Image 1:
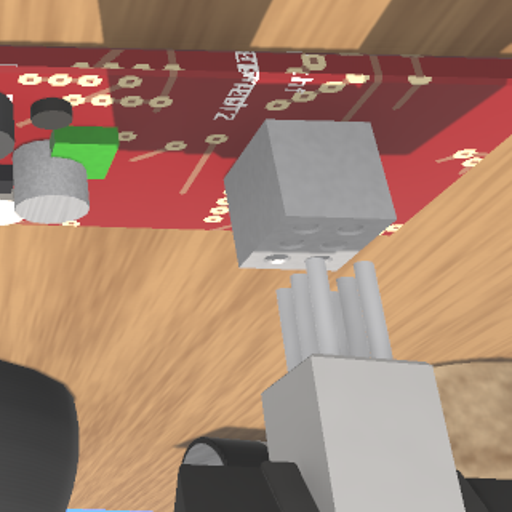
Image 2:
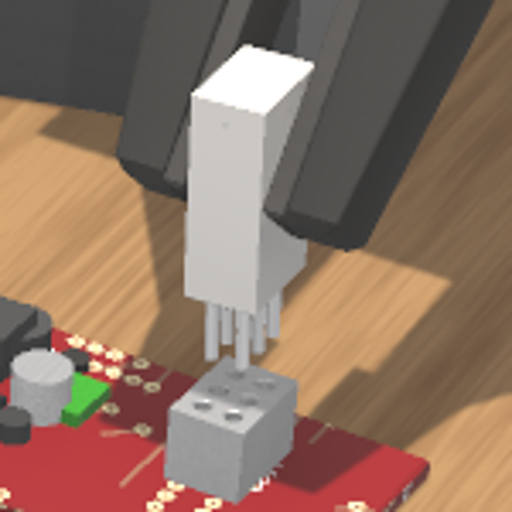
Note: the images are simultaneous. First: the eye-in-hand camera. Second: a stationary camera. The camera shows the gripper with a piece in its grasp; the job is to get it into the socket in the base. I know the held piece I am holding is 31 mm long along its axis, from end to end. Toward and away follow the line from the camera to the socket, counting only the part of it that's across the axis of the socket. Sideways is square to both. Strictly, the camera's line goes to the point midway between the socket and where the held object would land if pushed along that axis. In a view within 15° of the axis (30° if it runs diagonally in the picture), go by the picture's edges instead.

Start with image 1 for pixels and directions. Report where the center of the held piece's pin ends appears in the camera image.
[322, 277]

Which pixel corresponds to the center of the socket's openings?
[312, 245]

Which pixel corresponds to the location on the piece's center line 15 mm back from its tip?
[359, 490]

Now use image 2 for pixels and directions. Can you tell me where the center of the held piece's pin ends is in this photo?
[241, 346]

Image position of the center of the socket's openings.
[234, 394]

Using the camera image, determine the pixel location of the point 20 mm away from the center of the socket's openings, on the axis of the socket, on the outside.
[251, 224]

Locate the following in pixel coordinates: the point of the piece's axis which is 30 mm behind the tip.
[254, 83]

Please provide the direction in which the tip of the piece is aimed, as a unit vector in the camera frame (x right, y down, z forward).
[0.00, 0.79, 0.61]

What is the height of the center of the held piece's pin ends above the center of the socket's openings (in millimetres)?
3.8 mm

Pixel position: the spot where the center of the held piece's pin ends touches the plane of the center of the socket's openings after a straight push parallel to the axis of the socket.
[238, 377]

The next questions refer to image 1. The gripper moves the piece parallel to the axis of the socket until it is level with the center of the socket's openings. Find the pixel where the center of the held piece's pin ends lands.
[312, 231]

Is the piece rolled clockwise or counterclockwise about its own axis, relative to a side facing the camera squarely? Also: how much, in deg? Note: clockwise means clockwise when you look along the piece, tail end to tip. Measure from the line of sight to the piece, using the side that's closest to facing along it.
Clockwise, 22°

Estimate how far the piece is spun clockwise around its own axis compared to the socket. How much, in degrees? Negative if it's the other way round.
-1

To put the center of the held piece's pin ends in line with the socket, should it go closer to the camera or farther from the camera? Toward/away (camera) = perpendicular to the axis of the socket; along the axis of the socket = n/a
Farther

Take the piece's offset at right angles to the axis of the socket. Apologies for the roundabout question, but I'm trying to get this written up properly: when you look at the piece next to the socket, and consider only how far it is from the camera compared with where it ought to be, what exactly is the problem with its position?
It's too close to the camera

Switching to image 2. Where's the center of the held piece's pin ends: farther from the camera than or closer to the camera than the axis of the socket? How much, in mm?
Farther, 3.2 mm

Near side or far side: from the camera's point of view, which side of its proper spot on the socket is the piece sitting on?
Far side
